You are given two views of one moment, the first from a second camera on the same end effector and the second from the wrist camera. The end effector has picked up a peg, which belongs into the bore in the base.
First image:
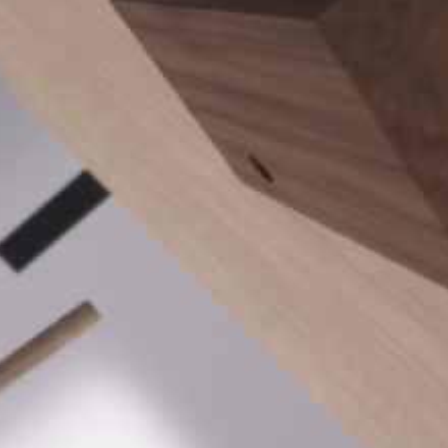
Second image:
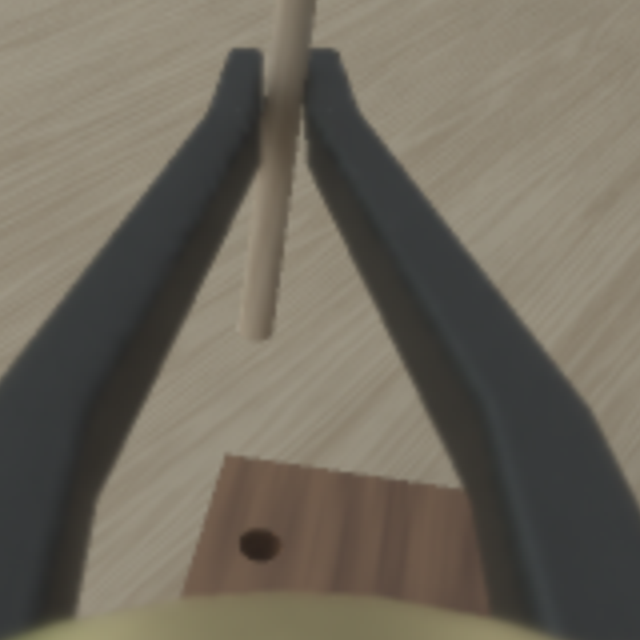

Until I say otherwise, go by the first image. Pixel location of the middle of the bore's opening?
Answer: [260, 169]

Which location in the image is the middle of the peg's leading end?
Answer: [95, 309]

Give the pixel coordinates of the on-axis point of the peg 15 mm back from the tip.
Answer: [36, 350]

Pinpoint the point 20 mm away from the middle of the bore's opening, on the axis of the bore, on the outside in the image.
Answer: [179, 235]

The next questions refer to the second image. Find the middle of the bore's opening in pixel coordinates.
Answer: [260, 544]

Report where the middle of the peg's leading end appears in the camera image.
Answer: [255, 332]

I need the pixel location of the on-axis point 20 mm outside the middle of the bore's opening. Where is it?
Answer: [262, 453]

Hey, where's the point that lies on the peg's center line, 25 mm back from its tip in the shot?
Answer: [271, 199]

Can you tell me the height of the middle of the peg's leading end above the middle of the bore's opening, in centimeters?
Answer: 4.26

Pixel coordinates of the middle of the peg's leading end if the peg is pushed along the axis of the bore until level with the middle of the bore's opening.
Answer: [251, 534]

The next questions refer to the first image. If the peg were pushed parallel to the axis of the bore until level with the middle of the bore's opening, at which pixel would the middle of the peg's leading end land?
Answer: [260, 173]

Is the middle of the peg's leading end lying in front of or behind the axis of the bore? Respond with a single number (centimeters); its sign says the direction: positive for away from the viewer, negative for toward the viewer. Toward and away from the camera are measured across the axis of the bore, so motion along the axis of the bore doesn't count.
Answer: 0.26

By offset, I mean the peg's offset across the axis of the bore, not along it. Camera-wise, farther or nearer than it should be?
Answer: Farther

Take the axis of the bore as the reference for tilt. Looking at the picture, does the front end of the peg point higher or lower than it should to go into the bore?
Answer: lower

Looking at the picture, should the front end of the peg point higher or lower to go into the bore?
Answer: higher

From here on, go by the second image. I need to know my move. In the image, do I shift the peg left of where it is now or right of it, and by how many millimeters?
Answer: Right of it, 1.5 mm
